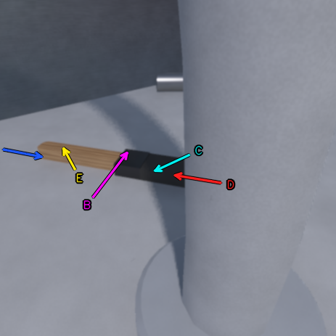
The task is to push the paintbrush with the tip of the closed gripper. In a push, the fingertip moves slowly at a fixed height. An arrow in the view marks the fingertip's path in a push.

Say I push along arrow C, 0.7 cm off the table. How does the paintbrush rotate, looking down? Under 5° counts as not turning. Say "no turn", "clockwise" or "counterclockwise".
clockwise
